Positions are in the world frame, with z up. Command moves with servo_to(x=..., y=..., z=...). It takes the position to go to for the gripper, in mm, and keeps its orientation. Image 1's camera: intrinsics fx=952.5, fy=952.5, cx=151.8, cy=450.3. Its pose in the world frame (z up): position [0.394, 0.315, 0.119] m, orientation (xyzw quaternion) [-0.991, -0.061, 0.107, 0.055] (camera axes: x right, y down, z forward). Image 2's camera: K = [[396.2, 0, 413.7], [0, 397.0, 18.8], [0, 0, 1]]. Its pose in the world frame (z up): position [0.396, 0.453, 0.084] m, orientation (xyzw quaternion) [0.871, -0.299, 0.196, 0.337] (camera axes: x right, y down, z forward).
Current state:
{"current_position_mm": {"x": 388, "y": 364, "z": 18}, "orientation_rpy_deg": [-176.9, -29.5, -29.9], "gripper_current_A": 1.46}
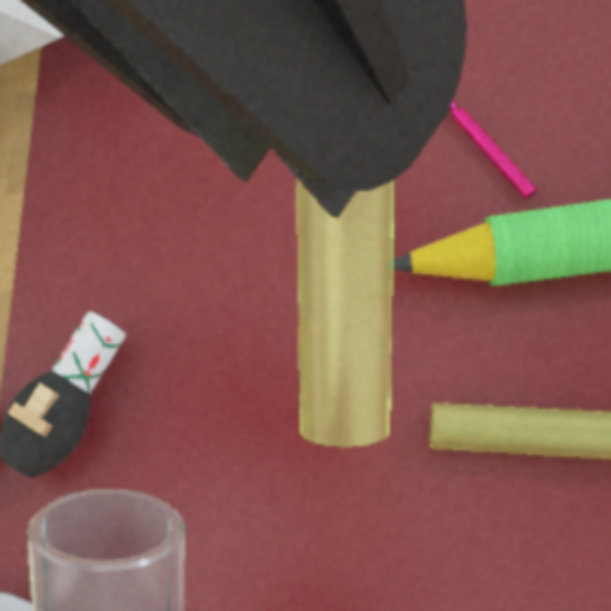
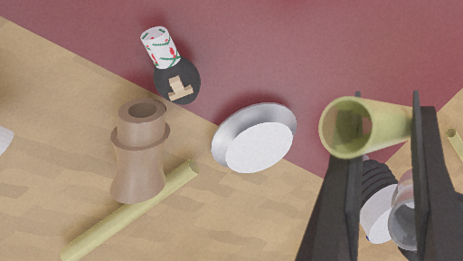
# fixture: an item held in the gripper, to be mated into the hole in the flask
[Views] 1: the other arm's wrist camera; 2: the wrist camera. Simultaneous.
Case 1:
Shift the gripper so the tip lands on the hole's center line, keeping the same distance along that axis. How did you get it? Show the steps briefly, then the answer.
Now at {"x": 388, "y": 364, "z": 18}
Move by {"x": -23, "y": -13, "z": 21}
x: 388 - 23 = 365
y: 364 - 13 = 351
z: 18 + 21 = 39
Final answer: servo_to(x=365, y=351, z=39)
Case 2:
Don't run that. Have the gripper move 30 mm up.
servo_to(x=388, y=364, z=48)
